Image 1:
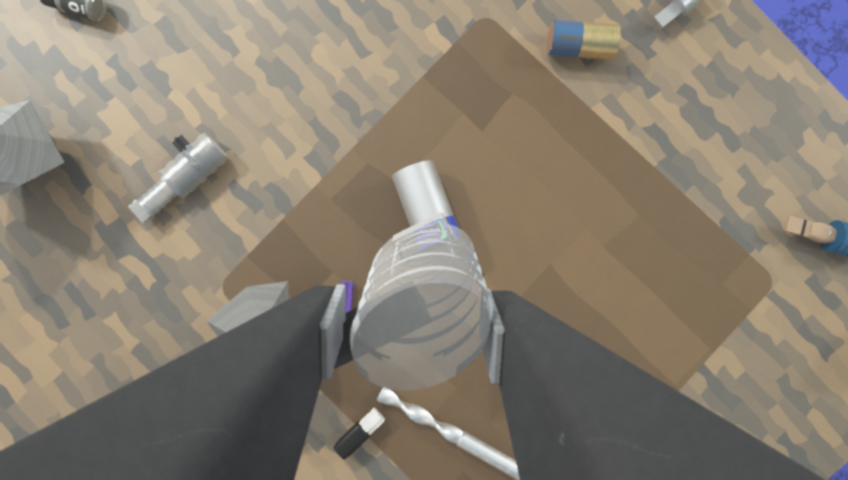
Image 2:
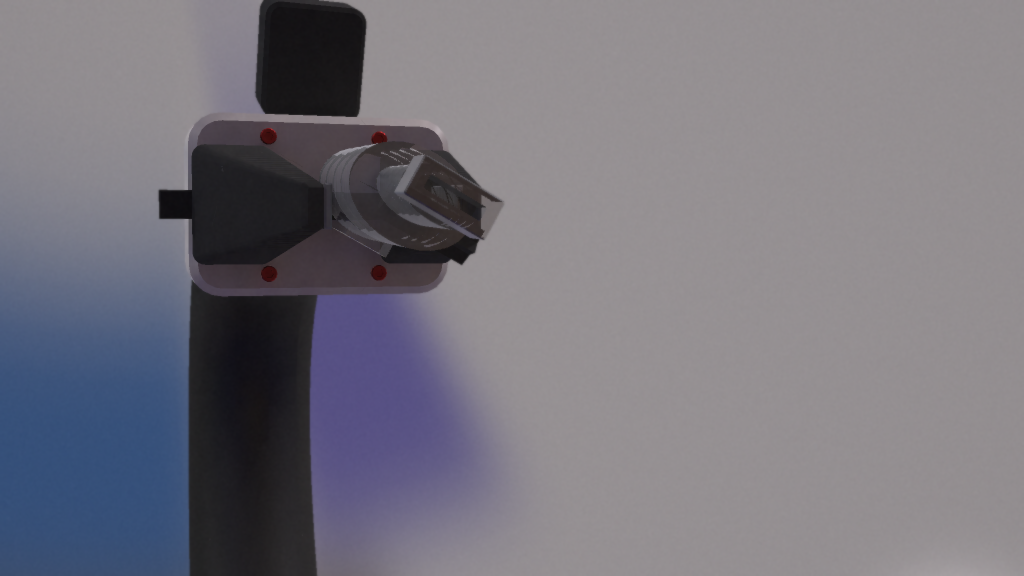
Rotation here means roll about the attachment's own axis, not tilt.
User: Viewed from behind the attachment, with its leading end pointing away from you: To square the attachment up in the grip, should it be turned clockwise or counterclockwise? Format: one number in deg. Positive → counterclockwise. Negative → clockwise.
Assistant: -29
